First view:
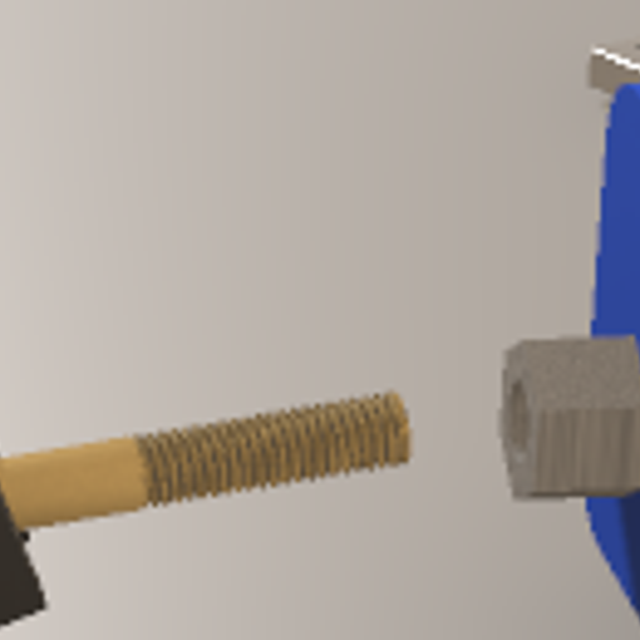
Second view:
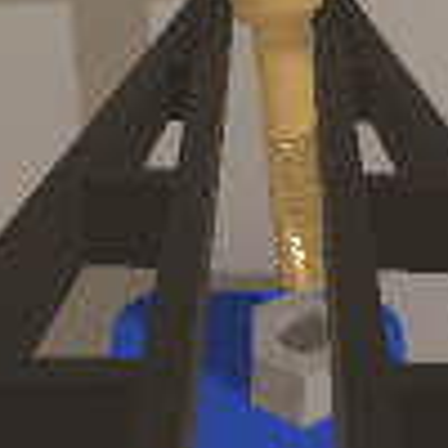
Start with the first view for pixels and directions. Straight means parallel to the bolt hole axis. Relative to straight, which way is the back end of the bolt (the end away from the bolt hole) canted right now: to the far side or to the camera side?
Camera side

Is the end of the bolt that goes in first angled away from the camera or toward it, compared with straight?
away

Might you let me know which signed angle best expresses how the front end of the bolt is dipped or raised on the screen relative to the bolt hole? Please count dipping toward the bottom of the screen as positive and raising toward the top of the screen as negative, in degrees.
-7°
